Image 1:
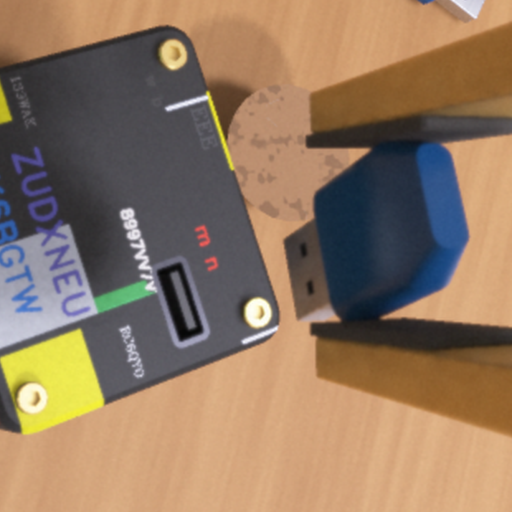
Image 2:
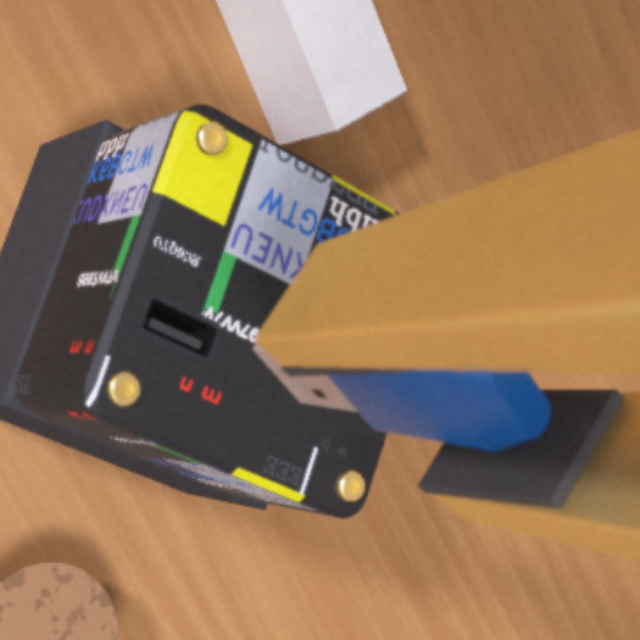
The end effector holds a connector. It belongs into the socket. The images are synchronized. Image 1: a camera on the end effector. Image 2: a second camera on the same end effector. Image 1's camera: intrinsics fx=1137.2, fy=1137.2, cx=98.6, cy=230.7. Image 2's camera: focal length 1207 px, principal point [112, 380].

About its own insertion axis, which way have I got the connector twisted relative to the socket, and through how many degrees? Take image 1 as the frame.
Clockwise, through 16 degrees.
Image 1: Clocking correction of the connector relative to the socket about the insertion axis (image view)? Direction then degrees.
CCW 16 deg
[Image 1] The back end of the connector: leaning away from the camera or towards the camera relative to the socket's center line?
Towards
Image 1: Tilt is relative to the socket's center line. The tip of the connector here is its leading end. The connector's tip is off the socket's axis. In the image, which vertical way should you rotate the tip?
Up
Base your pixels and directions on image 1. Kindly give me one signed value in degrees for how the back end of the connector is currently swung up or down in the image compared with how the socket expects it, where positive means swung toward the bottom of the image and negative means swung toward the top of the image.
-12°
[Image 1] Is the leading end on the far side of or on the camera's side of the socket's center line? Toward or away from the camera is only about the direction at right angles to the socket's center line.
Far side
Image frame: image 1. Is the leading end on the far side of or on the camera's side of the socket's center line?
Far side
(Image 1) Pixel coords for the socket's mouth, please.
[180, 301]
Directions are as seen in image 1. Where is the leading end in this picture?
[303, 279]
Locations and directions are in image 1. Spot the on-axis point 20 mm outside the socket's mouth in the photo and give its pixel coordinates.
[236, 295]
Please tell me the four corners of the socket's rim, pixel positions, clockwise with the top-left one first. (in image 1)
[155, 270], [181, 261], [205, 333], [179, 342]
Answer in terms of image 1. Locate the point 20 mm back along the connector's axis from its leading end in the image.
[374, 236]
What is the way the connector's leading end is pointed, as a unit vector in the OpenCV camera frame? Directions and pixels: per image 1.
[-0.28, 0.31, 0.91]
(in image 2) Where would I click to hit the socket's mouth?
[180, 328]
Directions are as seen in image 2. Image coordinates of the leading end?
[284, 362]
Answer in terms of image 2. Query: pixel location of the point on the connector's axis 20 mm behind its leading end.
[407, 378]
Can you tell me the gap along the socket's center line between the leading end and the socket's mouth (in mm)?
31
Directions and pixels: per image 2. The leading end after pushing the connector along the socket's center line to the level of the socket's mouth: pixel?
[168, 361]
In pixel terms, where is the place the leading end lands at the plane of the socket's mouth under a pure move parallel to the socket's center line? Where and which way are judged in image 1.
[208, 291]
